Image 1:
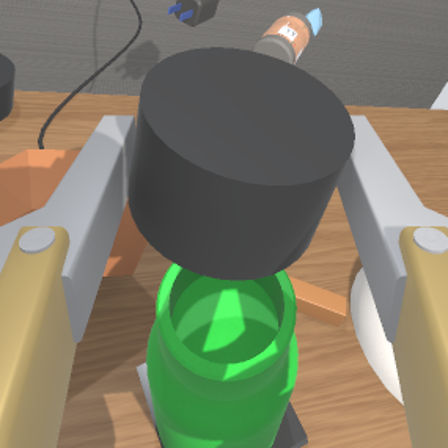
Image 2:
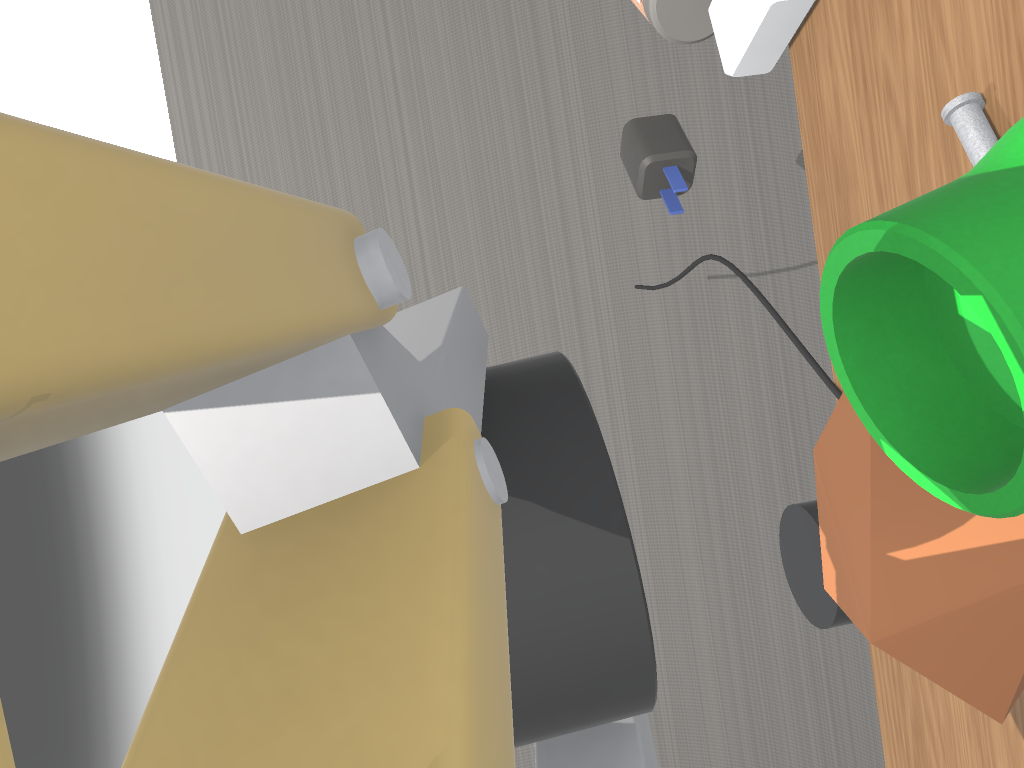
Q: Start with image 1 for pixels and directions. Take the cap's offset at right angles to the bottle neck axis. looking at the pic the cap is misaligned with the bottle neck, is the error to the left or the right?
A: to the left
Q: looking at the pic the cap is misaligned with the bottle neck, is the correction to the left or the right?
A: to the right
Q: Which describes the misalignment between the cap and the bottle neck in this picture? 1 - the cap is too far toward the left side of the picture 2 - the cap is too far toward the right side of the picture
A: 1
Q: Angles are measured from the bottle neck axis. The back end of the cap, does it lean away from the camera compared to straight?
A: Yes
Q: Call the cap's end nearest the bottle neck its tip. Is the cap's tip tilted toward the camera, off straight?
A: Yes.
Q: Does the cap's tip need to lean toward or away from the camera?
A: It needs to lean away from the camera.
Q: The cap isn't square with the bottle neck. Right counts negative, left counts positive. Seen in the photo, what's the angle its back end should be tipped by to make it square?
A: 9°
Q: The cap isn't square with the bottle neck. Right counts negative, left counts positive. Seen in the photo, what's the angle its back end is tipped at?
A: -9°
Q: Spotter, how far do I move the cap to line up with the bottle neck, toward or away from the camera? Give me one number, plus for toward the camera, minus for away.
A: +4.1 mm
